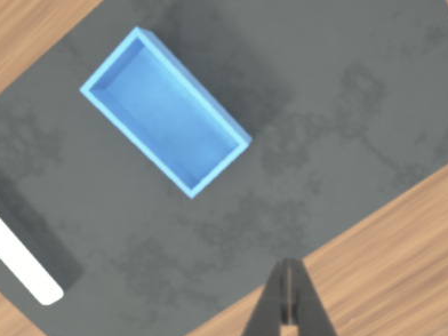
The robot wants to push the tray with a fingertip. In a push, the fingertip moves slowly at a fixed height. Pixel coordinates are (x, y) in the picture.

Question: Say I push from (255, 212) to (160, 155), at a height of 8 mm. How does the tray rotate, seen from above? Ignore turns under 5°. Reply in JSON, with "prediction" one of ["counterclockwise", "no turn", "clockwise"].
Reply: {"prediction": "clockwise"}
